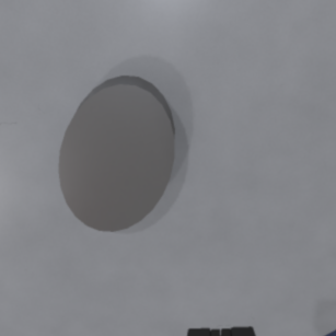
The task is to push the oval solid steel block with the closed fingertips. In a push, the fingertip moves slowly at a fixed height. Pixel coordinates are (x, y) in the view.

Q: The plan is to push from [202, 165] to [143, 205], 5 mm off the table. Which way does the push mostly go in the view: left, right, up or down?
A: left

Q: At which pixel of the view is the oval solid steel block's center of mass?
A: [117, 158]

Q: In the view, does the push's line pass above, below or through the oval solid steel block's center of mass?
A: Below it

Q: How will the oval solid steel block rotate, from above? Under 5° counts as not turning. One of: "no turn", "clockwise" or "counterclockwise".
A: clockwise
